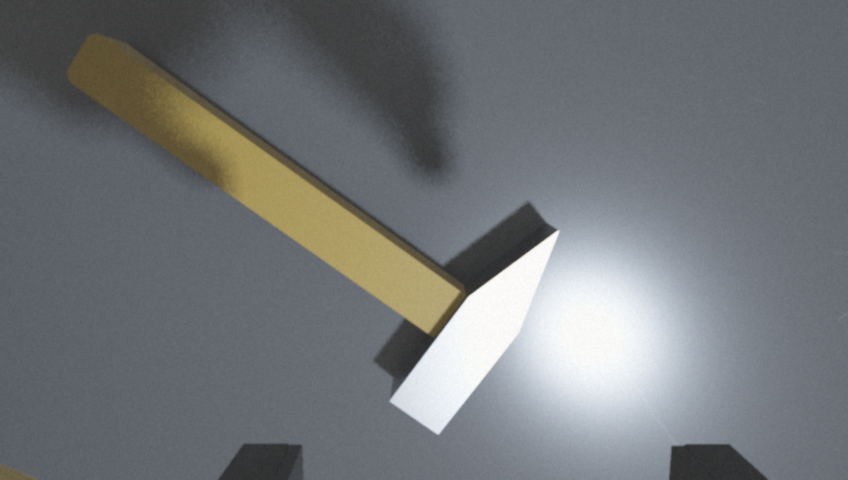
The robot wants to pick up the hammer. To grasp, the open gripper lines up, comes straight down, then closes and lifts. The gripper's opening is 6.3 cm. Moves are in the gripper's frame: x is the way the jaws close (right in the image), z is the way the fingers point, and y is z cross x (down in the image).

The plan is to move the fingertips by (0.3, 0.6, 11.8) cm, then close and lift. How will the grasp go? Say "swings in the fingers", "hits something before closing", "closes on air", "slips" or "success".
success

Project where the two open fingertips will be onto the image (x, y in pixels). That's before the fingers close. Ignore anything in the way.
(377, 314) and (546, 314)
